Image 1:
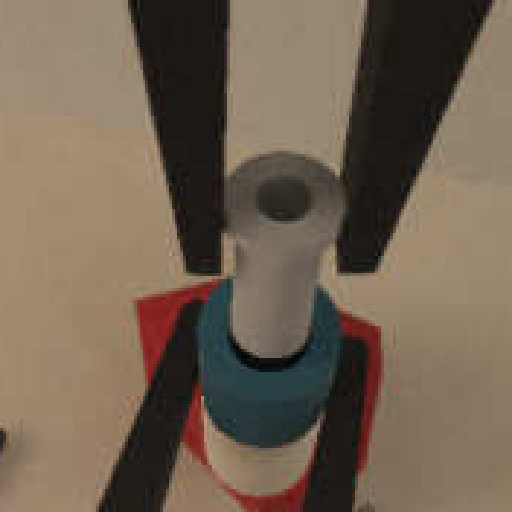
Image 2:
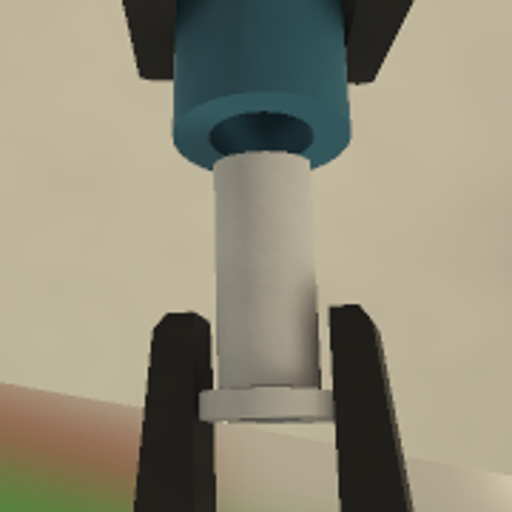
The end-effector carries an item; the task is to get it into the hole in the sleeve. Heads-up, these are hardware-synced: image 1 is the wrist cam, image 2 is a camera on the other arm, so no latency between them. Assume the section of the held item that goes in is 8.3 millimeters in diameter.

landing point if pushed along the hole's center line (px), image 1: [269, 333]
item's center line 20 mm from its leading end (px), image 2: [269, 406]
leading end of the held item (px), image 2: [261, 165]
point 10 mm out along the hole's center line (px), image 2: [264, 243]
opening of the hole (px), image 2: [261, 137]
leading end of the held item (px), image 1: [270, 324]
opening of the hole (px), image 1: [269, 332]

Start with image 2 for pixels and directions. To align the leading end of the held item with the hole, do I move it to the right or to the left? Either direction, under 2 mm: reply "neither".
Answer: neither
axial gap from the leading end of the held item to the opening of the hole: 2.8 mm
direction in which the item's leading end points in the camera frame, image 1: [0.02, 0.57, 0.82]
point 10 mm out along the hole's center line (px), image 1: [272, 296]
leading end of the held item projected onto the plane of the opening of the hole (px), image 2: [260, 136]

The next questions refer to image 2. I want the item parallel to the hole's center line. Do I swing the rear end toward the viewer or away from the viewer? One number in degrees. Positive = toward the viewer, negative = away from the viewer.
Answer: 11

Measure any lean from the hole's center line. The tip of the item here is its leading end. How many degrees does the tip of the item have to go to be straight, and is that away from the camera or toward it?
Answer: 11°, away from the camera
